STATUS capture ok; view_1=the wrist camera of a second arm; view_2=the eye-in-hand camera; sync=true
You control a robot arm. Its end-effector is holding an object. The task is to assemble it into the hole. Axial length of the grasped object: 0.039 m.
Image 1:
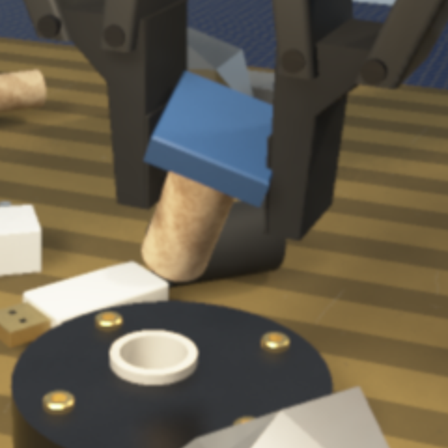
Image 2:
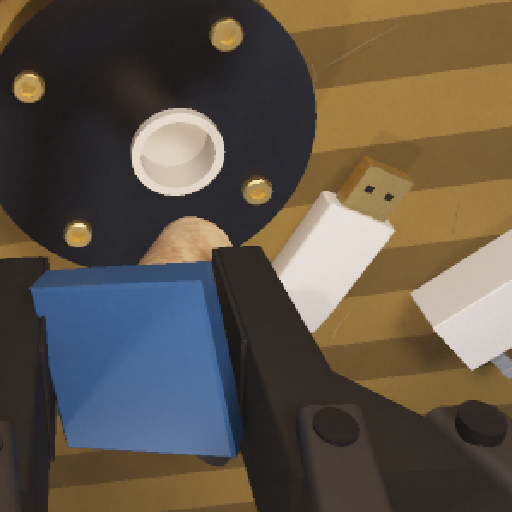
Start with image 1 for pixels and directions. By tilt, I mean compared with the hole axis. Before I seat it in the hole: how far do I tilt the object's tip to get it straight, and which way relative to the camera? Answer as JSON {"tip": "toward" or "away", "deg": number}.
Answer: {"tip": "toward", "deg": 22.0}
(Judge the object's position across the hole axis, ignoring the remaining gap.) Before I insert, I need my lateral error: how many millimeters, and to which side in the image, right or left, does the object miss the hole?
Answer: 4.1 mm, right
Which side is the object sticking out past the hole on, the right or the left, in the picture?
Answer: right
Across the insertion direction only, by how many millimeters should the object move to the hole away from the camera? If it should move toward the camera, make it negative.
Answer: -9.8 mm
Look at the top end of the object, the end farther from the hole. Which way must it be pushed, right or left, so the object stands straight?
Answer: Left
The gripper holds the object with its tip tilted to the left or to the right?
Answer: The tip is tilted to the left.
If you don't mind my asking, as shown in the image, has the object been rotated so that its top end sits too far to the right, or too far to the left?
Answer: Its top end sits 14.0° too far to the right.
